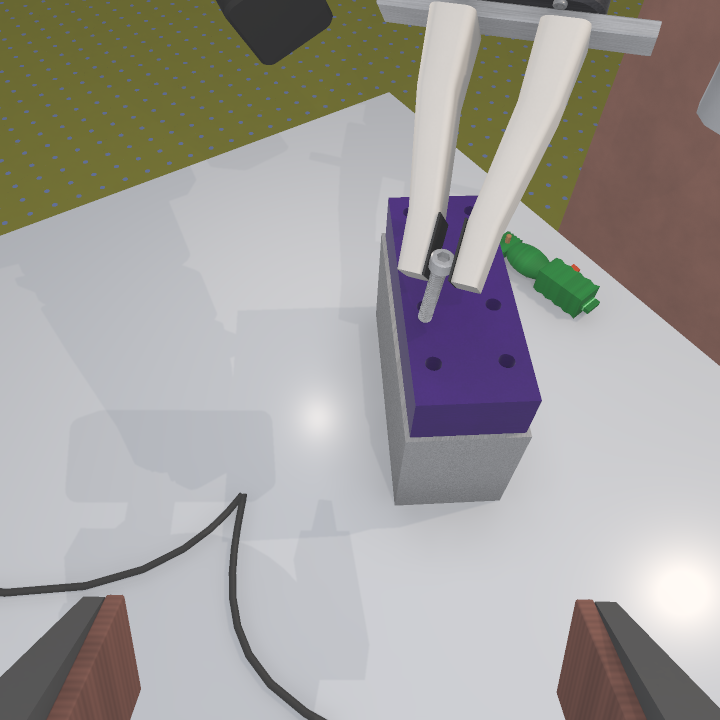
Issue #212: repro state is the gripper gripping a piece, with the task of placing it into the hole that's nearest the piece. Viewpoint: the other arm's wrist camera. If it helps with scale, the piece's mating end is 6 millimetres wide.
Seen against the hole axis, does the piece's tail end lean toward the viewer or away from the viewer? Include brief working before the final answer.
If it were straight, the piece would be seen about 40° from end-on
It's seen about 38° from end-on
Its tail end leans 40 - 38 = 2° toward the viewer, so its bottom points away from the viewer
So: Toward

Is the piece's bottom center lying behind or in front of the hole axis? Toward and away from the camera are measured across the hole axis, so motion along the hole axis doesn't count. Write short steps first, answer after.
Bottom at (424, 317), hole at (424, 306)
Gap along the axis ≈ 1.5 mm
Pushed straight in, it lands at (424, 319)
Its miss has a component of 12.7 px toward the viewer
Scale that way ≈ 1.81 px/mm
Offset = 12.7 / 1.81 = 7.0 mm
So: In front

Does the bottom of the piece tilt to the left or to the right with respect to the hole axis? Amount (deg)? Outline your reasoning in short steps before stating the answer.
Bottom at (424, 317)
30 mm back along its center line: (439, 270)
If it were straight, that would be at (433, 267)
The difference has a component of 6.7 px to the right
At about 2.65 px/mm, that's 6.7 / 2.65 = 2.5 mm
Its tail end leans asin(2.5 / 30) = 5° that way, so its bottom points to the left
So: Left, 5 degrees
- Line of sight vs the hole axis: 41 degrees
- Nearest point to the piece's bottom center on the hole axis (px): (425, 304)
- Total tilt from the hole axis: 5 degrees
